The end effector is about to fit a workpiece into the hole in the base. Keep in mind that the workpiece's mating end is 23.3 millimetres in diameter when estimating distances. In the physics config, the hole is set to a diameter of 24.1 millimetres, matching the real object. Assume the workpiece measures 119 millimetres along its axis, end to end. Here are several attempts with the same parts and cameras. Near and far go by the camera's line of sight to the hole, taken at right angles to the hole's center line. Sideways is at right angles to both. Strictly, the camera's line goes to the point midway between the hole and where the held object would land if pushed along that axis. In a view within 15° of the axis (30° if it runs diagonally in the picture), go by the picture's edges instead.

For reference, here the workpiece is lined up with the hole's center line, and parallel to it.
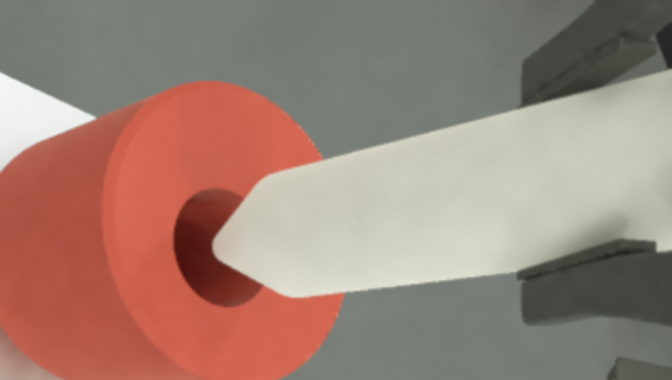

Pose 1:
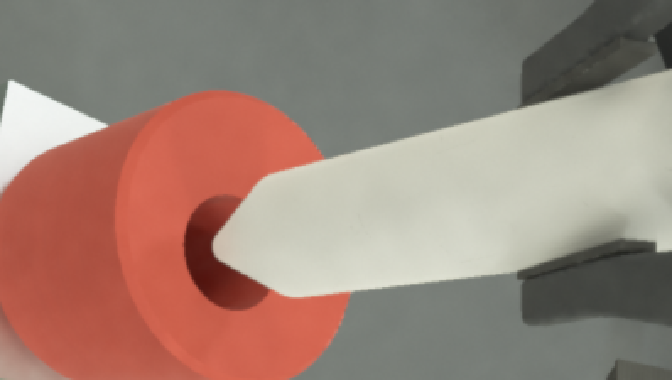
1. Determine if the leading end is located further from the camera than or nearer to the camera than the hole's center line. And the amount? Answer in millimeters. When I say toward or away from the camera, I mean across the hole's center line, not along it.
Nearer, 4 mm
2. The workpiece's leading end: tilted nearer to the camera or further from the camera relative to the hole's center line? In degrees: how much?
0°
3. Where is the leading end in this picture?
x=224, y=247
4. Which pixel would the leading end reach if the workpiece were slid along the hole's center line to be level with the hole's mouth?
x=216, y=249
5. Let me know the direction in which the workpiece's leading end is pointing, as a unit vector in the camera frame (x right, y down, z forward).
[-0.76, 0.00, 0.65]

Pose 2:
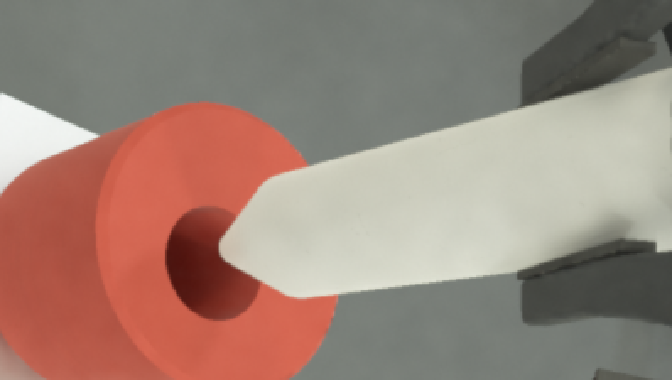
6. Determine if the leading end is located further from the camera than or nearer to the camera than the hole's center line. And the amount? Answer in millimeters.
0 mm
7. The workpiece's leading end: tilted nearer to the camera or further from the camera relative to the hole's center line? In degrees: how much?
0°
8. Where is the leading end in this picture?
x=231, y=249
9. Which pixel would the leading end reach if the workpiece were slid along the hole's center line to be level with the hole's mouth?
x=212, y=252
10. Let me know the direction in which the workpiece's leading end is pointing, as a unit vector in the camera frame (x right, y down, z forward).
[-0.74, 0.00, 0.67]

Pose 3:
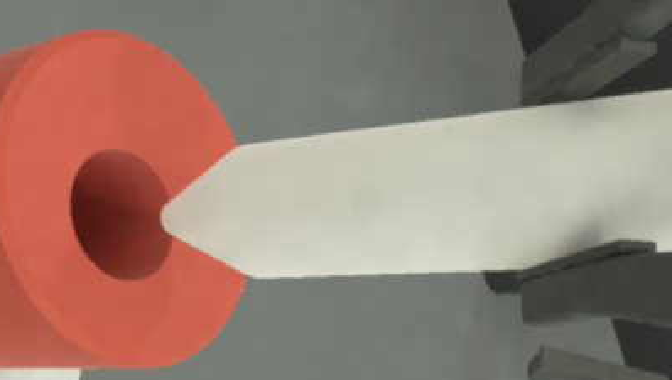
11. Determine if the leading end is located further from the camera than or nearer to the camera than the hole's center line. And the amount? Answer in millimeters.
Further, 8 mm
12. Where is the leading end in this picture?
x=172, y=219
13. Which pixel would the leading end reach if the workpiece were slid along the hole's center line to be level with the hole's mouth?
x=159, y=220
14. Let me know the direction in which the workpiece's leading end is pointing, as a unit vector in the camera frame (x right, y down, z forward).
[-0.86, -0.05, 0.50]

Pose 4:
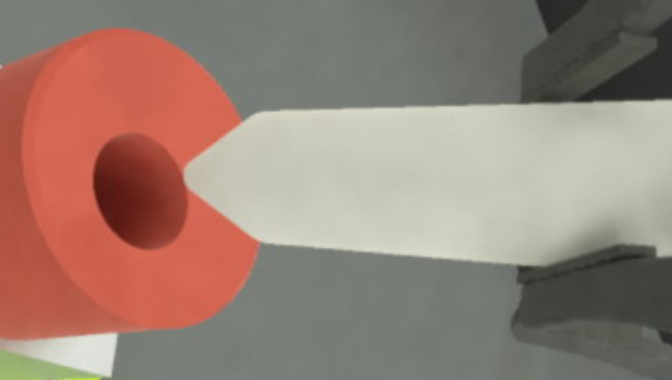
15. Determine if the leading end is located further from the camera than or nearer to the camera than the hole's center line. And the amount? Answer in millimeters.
Nearer, 2 mm
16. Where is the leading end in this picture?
x=195, y=176
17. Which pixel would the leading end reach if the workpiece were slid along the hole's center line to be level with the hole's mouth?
x=134, y=189
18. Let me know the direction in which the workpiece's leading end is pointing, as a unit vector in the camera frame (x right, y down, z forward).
[-0.82, -0.16, 0.55]

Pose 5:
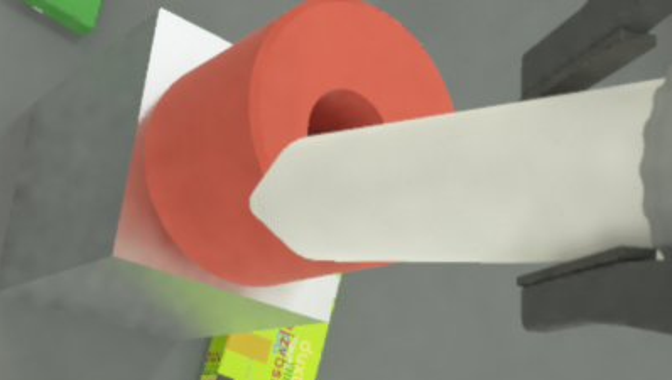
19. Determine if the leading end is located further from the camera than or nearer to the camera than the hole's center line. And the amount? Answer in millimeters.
Nearer, 32 mm
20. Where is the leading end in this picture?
x=261, y=203
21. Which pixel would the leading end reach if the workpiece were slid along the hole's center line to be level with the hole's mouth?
x=250, y=207
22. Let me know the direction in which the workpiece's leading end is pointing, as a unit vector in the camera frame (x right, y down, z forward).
[-0.67, -0.13, 0.73]

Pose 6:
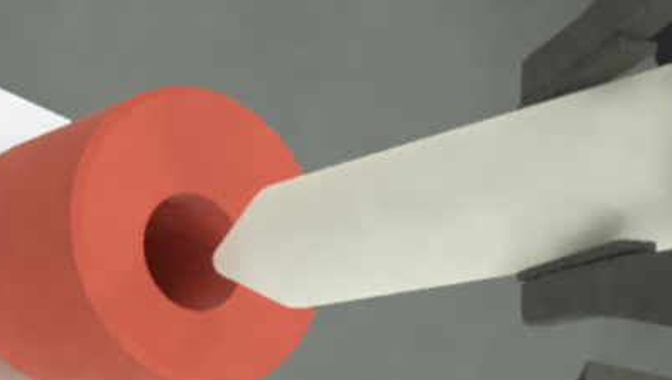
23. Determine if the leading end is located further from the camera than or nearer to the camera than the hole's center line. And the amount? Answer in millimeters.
Further, 3 mm
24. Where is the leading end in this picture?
x=225, y=261
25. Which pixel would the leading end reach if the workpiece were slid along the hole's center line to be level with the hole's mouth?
x=209, y=264
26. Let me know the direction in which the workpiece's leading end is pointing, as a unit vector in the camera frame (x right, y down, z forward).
[-0.76, 0.04, 0.65]

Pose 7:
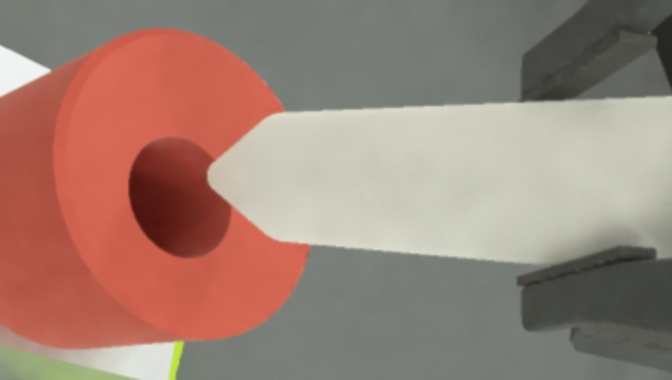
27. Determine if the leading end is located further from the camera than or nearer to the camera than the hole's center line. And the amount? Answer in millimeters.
Further, 6 mm
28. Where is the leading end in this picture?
x=219, y=176
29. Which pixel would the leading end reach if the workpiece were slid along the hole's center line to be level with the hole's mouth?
x=202, y=181
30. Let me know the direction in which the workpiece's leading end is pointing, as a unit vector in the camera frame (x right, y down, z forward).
[-0.77, -0.17, 0.62]
